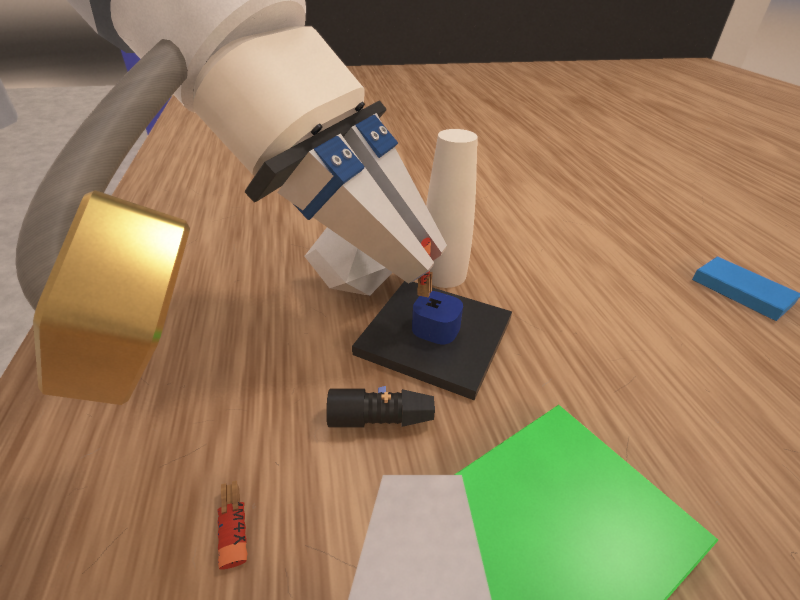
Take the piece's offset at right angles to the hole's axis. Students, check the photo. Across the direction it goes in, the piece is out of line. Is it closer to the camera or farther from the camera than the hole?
Closer
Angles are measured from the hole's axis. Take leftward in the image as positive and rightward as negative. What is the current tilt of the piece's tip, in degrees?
-2°
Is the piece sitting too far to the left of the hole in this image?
Yes
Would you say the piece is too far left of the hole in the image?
Yes
